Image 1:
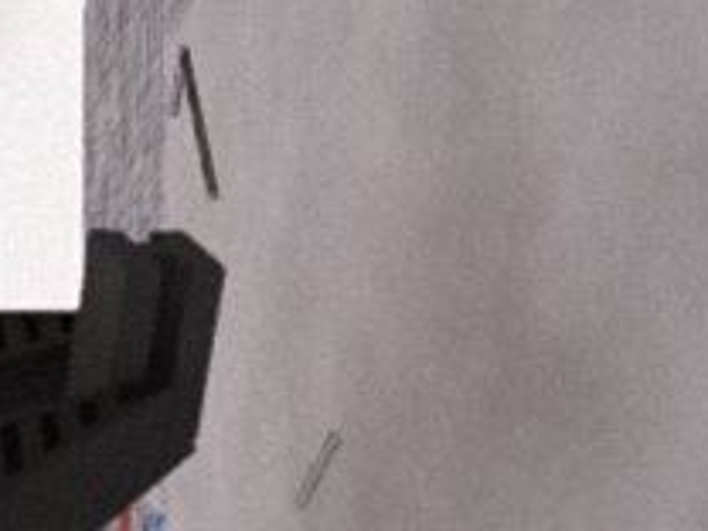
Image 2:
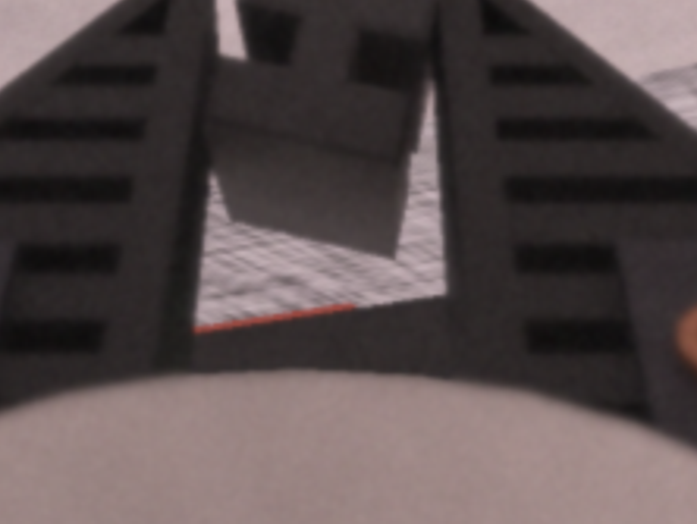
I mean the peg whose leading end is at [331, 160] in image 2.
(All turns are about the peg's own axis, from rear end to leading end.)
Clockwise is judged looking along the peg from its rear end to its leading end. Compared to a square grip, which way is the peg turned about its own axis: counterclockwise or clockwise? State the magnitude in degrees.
13° clockwise
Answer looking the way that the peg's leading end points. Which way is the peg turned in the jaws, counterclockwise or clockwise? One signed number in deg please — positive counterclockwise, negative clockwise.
-13
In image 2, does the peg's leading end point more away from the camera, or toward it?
away
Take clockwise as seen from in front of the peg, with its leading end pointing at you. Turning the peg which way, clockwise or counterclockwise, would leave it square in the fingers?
clockwise
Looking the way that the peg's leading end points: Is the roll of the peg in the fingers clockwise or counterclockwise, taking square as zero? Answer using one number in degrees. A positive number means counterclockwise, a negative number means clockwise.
-13
